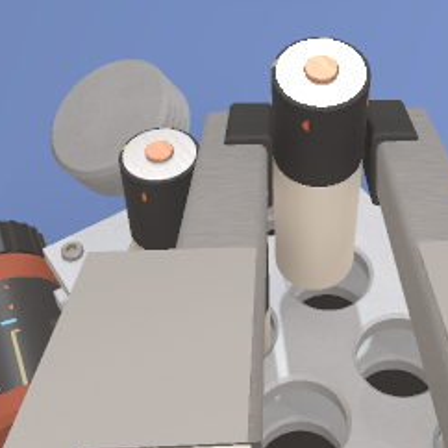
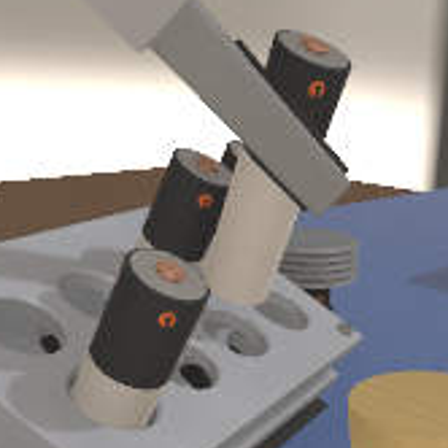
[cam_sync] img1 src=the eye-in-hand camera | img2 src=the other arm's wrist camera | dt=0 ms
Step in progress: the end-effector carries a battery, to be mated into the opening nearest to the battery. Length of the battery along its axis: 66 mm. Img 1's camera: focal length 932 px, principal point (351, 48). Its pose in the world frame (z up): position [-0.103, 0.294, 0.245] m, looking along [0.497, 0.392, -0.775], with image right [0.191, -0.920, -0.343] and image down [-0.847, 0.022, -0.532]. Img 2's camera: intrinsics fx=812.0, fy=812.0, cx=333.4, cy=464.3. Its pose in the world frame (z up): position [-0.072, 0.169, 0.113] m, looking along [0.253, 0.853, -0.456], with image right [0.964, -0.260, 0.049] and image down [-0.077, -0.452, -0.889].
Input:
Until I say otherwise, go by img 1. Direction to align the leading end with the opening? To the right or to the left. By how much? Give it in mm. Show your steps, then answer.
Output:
Leading end at (314, 255), opening at (328, 273)
Gap along the axis ≈ 12.2 mm
Pushed straight in, it lands at (313, 288)
Its miss has a component of 14.3 px to the left
Scale that way ≈ 4.1 px/mm
Offset = 14.3 / 4.1 = 3.5 mm
Final answer: Right, 3.5 mm
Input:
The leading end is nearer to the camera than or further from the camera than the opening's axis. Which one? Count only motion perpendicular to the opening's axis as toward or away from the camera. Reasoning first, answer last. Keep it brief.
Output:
Img 1: leading end at (314, 255), opening at (328, 273)
Img 2: leading end at (235, 286), opening at (235, 330)
Let g be the gap along the axis, d the offset away from img 1's camera, and s the offset to the right in img 1
s ≈ -3.5 mm
In img 1 it looks 3.9 mm out along the axis: 0.62 g + 0.78 d + 0.01 s = 3.9
In img 2 it looks -5.8 mm across the axis (right is positive): 0.82 d + 0.58 s = -5.8
Solving: g = 12.1 mm, d = -4.6 mm
Final answer: Nearer
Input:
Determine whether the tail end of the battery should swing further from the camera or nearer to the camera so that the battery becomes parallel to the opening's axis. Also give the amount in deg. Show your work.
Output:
Leading end at (314, 255)
50 mm back along its center line: (319, 122)
If it were straight, that would be at (317, 93)
The difference has a component of 26.4 px nearer to the camera
At about 3.37 px/mm, that's 26.4 / 3.37 = 7.8 mm
Its tail end leans asin(7.8 / 50) = 9° that way, so its leading end points further from the camera
Final answer: Further, 9 degrees
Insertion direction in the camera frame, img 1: [-0.04, 0.79, 0.61]
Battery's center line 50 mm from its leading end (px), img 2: (292, 112)
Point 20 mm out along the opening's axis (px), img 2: (266, 273)
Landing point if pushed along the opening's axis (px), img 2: (217, 320)
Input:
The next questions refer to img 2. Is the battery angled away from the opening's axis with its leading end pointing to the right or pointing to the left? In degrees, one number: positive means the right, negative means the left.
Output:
7
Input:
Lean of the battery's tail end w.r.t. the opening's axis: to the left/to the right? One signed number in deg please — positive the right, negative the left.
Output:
-7
